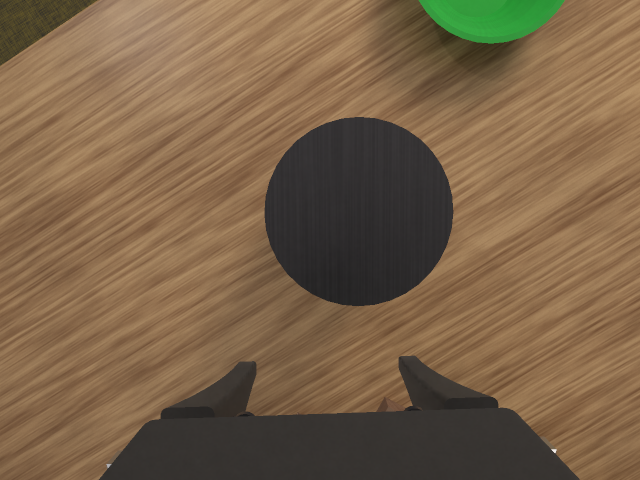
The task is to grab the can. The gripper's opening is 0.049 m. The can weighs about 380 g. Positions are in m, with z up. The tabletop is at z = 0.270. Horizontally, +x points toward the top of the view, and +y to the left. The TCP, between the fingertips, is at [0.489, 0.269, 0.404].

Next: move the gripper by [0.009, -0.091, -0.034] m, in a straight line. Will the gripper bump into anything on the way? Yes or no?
No

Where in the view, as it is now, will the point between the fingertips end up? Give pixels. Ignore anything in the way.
[543, 316]

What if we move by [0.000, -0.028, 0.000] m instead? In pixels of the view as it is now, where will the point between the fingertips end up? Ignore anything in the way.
[407, 365]

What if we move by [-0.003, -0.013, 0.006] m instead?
[366, 381]

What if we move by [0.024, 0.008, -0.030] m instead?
[307, 281]

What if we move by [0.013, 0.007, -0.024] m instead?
[309, 312]

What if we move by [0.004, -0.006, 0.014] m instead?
[347, 368]

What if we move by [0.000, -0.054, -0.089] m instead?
[424, 307]

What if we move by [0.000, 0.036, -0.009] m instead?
[229, 356]

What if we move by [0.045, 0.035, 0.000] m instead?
[224, 235]
